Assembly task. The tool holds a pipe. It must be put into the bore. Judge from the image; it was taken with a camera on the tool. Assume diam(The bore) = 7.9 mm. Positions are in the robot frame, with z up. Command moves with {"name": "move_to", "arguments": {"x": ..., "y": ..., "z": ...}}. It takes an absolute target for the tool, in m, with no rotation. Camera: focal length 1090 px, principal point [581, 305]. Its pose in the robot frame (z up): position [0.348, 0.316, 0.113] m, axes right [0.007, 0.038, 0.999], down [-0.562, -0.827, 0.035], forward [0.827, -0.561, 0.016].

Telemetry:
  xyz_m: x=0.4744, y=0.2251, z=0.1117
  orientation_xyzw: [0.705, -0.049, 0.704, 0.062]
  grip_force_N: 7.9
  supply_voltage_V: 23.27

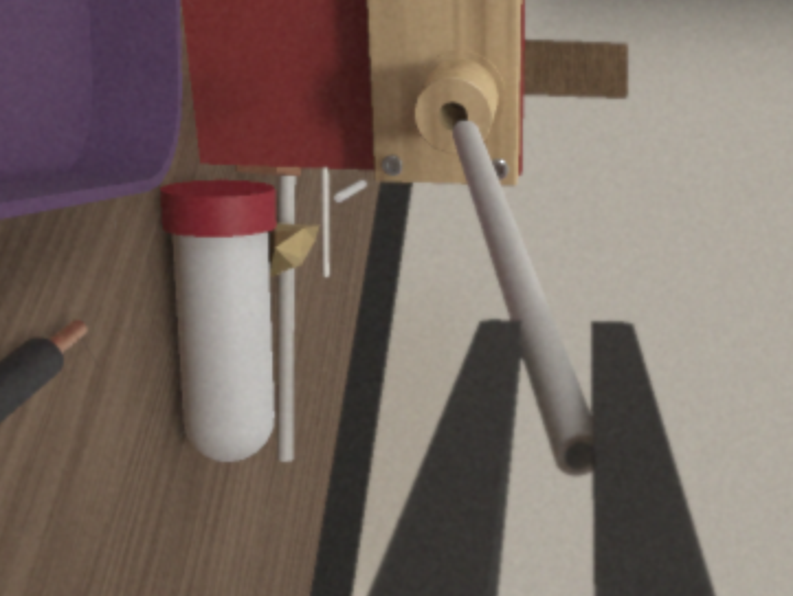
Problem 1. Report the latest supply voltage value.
23.27 V

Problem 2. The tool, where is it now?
x=0.4744, y=0.2251, z=0.1117

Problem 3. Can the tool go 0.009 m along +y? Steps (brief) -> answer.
Now at x=0.4744, y=0.2251, z=0.1117
Move by x=0.0000, y=0.0090, z=0.0000
x: 0.4744 + 0.0000 = 0.4744
y: 0.2251 + 0.0090 = 0.2341
z: 0.1117 + 0.0000 = 0.1117
Final answer: {"name": "move_to", "arguments": {"x": 0.4744, "y": 0.2341, "z": 0.1117}}
